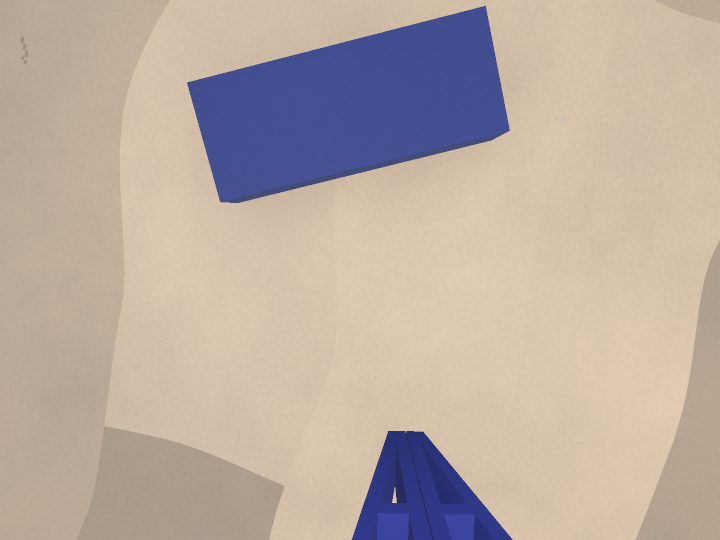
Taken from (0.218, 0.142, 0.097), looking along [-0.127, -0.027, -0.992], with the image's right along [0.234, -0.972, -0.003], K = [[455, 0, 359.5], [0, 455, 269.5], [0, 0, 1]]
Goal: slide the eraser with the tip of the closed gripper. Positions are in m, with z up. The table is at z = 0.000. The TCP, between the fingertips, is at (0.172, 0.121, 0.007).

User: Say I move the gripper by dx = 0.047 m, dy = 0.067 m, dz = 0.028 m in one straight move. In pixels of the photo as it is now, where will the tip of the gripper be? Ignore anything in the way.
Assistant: (24, 123)

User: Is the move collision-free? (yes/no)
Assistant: yes

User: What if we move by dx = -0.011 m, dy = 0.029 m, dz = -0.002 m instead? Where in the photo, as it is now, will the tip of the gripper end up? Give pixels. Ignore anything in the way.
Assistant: (262, 461)
